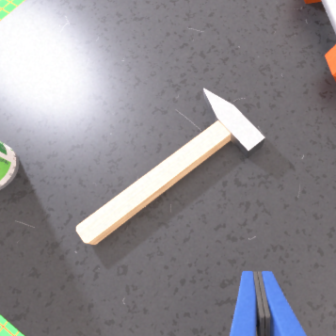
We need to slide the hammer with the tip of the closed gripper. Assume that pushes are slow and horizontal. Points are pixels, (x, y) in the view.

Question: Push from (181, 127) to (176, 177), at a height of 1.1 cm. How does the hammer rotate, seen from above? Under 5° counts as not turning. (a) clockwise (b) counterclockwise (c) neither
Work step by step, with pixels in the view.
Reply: In the view, it goes mostly down.
The center of mass is at (225, 131).
The push's line passes left of the center of mass.
Pushing down, left of the center of mass, turns it counterclockwise.
Answer: b
